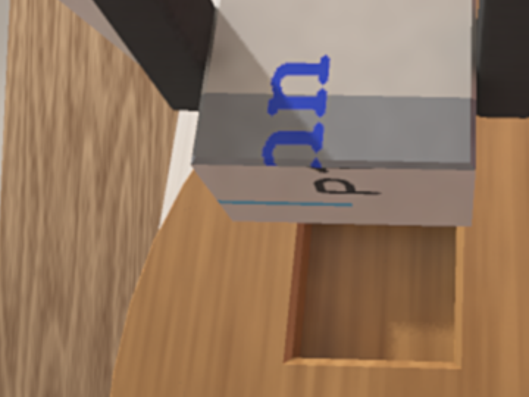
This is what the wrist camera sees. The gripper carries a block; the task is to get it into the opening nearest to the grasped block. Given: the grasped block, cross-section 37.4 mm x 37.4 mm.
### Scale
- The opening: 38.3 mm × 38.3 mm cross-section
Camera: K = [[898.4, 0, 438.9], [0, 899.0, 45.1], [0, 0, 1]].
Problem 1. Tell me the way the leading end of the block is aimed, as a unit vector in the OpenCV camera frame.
[0.01, 0.46, 0.89]
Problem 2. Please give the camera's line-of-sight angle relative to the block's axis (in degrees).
24
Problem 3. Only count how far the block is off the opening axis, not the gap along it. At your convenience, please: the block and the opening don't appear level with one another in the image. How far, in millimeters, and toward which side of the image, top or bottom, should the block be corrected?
Toward the bottom, 8.0 mm
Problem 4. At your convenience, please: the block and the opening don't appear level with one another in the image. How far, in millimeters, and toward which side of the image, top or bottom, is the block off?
Toward the top, 8.0 mm
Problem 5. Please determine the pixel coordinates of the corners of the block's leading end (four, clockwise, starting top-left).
(265, 19), (468, 22), (466, 222), (239, 217)
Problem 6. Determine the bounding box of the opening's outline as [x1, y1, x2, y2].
[290, 198, 457, 361]
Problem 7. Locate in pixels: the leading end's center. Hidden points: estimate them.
(360, 115)
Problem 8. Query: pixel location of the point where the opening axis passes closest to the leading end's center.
(344, 160)
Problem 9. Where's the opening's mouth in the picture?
(377, 276)
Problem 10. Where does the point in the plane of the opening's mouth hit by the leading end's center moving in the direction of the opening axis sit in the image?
(387, 244)
